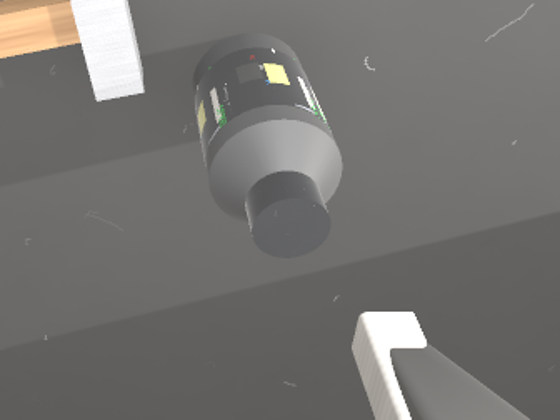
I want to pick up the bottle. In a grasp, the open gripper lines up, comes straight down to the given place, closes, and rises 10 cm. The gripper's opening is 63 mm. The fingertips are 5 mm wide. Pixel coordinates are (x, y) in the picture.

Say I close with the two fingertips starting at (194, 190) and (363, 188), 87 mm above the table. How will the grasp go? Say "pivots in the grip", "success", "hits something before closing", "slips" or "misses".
success
